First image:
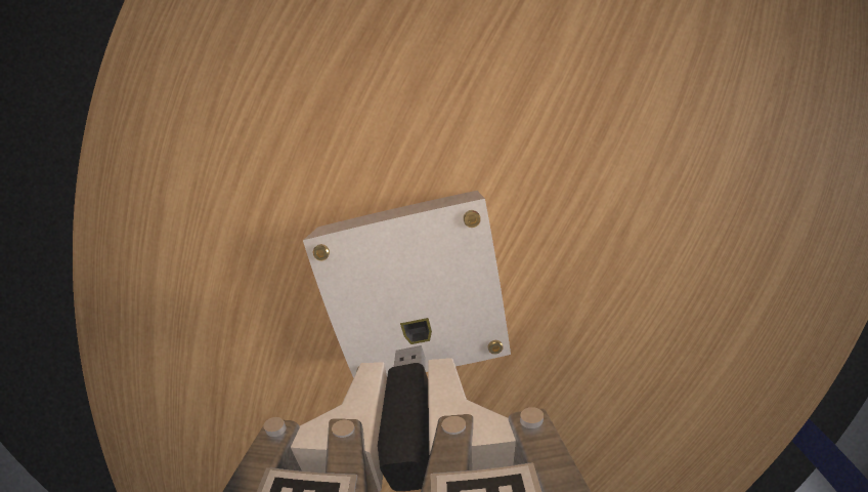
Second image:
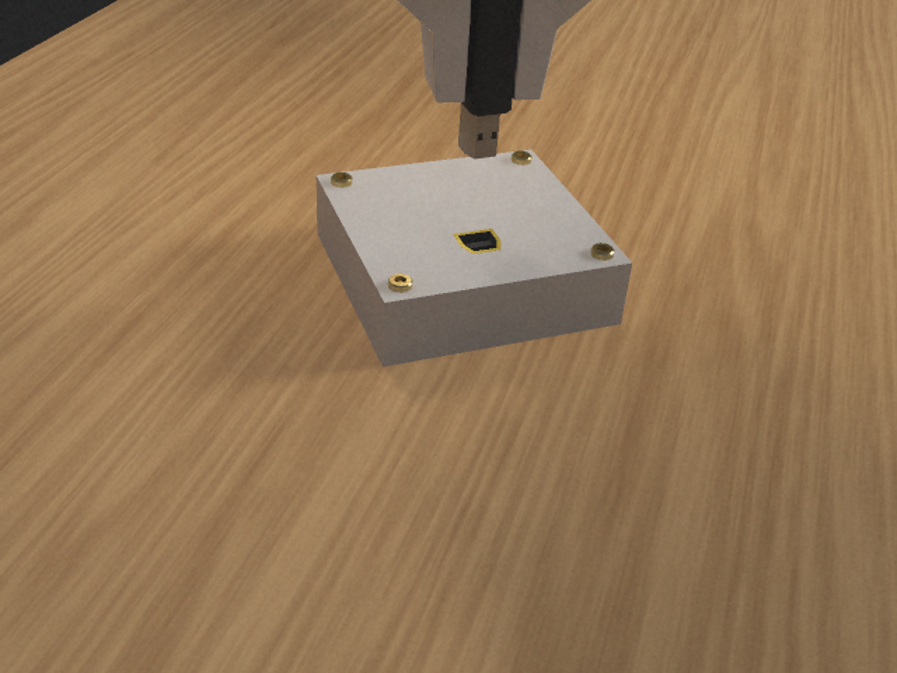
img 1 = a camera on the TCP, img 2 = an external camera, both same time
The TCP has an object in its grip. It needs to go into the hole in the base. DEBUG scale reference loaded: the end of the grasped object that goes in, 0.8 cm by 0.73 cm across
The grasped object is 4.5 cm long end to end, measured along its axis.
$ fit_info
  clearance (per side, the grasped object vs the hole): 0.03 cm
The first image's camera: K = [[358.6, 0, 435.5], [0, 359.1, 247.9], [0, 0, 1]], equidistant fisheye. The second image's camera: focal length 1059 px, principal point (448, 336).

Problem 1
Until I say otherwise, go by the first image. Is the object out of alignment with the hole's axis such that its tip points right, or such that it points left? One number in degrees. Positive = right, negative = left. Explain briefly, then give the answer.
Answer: Tip at (411, 356)
30 mm back along its center line: (407, 427)
If it were straight, that would be at (407, 427)
The difference has a component of 0.0 px right
At about 4.25 px/mm, that's 0.0 / 4.25 = 0.0 mm
Its tail end leans asin(0.0 / 30) = 0° that way
Answer: 0
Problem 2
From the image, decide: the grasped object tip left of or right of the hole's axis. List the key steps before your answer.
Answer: Tip at (411, 356), hole at (417, 331)
Gap along the axis ≈ 22.3 mm
Pushed straight in, it lands at (414, 321)
Its miss has a component of 3.9 px left
Scale that way ≈ 2.76 px/mm
Offset = 3.9 / 2.76 = 1.4 mm
Answer: left
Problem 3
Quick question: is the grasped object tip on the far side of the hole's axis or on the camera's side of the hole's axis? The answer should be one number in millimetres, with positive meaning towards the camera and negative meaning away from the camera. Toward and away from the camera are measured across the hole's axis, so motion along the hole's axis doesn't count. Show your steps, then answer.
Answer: The first image: tip at (411, 356), hole at (417, 331)
The second image: tip at (479, 151), hole at (479, 241)
Let g be the gap along the axis, d the offset away from the first image's camera, and s the offset to the right in the first image
s ≈ -1.4 mm
In the first image it looks 7.8 mm out along the axis: 0.51 g + 0.86 d + 0.01 s = 7.8
In the second image it looks 21.1 mm out along the axis: 0.85 g - 0.52 d + 0.07 s = 21.1
Solving: g = 22.4 mm, d = -4.2 mm
Answer: 4.2
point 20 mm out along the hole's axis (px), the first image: (415, 363)
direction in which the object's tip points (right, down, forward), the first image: [-0.02, -0.30, 0.95]
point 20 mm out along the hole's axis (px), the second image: (486, 168)
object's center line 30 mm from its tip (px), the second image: (489, 27)
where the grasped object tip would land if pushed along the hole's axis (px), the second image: (472, 232)
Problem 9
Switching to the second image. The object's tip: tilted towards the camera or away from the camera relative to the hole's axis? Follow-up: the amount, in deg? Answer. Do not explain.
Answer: 0°
